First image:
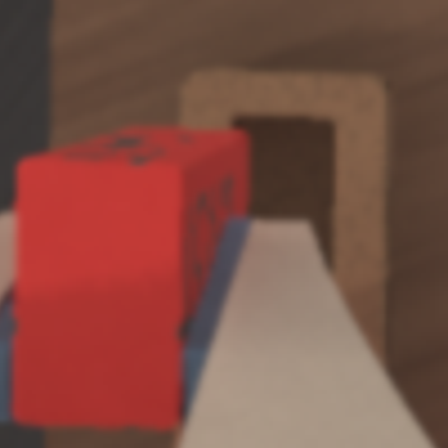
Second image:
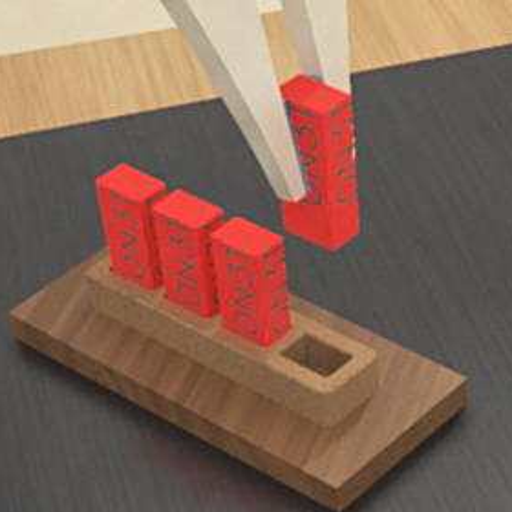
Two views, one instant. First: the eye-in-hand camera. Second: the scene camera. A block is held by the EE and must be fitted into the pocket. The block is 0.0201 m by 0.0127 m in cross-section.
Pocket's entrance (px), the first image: (282, 197)
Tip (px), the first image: (185, 226)
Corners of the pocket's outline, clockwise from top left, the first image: (232, 115), (336, 118), (332, 280), (228, 277)
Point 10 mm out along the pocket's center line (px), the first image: (275, 205)
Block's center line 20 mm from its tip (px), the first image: (154, 250)
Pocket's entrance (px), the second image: (315, 354)
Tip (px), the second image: (321, 230)
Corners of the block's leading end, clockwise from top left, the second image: (283, 228), (310, 209), (360, 231), (333, 251)
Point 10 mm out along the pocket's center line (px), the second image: (313, 329)
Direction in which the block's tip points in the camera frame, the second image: [0.03, 0.67, 0.74]
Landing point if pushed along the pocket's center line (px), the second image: (330, 345)
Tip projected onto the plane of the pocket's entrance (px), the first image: (233, 188)
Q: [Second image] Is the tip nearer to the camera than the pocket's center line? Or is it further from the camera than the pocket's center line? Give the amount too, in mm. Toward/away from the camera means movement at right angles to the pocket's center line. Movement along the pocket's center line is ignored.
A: 3.9 mm further
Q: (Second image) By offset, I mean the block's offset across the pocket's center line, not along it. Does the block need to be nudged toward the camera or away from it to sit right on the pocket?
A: Toward it
